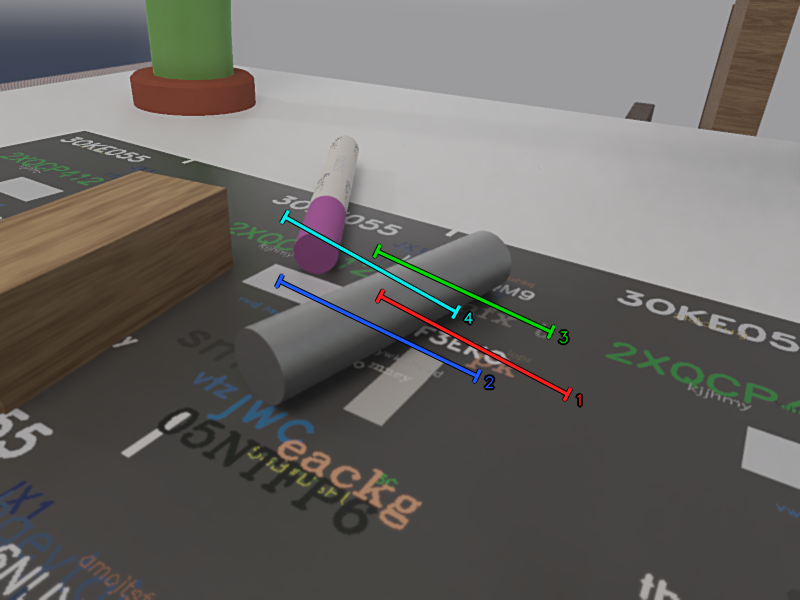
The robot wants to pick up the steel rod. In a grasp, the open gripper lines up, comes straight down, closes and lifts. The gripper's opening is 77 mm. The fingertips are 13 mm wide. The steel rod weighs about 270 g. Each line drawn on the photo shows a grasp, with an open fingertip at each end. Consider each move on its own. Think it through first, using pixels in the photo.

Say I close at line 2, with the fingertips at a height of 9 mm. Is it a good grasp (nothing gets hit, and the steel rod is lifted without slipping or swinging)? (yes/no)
Open fingertips: [279, 281] and [477, 376]
Way in: clear.
The fingers overlap it by 12 mm from their tips.
Width at the pads: 21 mm
Once gripped, the pads press on it head-on.
Weight: about 270 g
Center of mass: [392, 304], 11 mm horizontally from the middle of where it's gripped
The pads can hold that.
Answer: yes

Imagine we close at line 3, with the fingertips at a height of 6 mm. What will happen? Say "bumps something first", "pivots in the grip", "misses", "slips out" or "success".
Open fingertips: [377, 251] and [551, 331]
Way in: clear.
The fingers overlap it by 16 mm from their tips.
Width at the pads: 21 mm
Once gripped, the pads press on it head-on.
Weight: about 270 g
Center of mass: [392, 304], 32 mm horizontally from the middle of where it's gripped
The pads can hold that.
Answer: success
